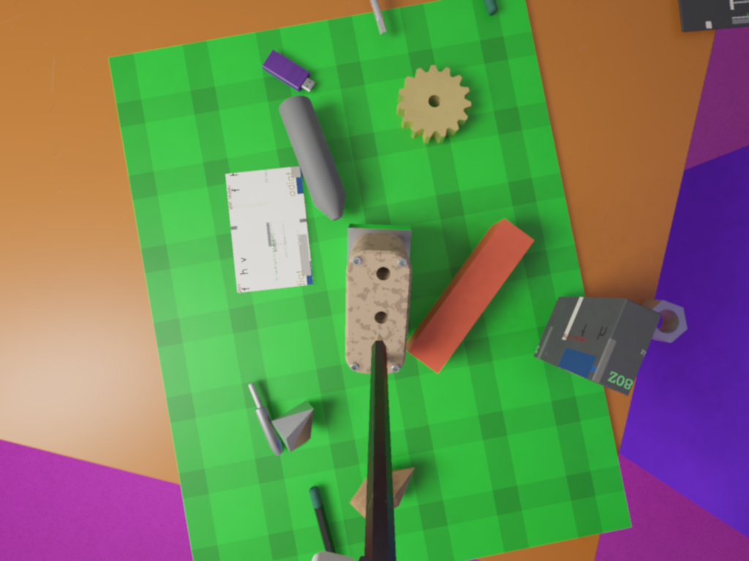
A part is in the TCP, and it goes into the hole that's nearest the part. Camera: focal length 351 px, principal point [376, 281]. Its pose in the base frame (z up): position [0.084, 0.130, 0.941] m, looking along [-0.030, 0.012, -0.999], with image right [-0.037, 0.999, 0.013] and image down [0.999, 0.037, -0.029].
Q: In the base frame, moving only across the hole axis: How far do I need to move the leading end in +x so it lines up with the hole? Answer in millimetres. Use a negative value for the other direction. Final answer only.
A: 0

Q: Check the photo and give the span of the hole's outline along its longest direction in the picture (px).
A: 14 px

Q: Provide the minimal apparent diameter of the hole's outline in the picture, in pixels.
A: 13 px

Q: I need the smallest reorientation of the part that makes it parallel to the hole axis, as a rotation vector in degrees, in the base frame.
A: [0, 0, 0]

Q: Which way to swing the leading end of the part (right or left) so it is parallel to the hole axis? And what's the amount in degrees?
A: 0 deg

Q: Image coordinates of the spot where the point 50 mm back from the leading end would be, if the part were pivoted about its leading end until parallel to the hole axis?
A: [379, 395]

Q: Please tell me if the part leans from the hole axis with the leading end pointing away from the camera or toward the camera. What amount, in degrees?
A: 0 deg

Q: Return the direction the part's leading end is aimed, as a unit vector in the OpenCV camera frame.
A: [0.00, -0.32, 0.95]

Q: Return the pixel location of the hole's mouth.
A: [381, 317]

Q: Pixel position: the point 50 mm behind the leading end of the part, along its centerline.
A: [379, 395]

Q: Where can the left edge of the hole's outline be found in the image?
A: [374, 317]

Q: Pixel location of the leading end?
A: [378, 332]

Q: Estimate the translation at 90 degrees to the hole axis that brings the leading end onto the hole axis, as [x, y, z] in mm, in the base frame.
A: [0.0, 1.4, 0.0]

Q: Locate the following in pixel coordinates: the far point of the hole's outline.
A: [381, 323]

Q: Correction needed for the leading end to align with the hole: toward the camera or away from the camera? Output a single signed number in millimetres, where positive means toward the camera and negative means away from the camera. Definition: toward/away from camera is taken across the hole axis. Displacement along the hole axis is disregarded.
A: 0

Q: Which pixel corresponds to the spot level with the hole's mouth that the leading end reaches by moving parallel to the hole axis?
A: [378, 317]
